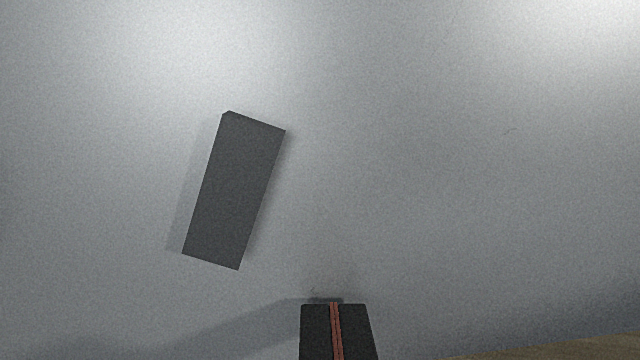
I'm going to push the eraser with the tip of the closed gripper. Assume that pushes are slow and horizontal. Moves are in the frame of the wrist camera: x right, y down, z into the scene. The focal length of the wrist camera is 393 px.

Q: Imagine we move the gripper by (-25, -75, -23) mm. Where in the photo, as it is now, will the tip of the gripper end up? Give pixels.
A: (269, 139)

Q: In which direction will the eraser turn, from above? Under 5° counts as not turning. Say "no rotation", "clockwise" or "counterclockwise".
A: counterclockwise

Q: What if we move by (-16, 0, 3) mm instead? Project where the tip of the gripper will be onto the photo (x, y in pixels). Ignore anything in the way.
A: (297, 310)

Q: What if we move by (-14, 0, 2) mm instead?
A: (302, 311)
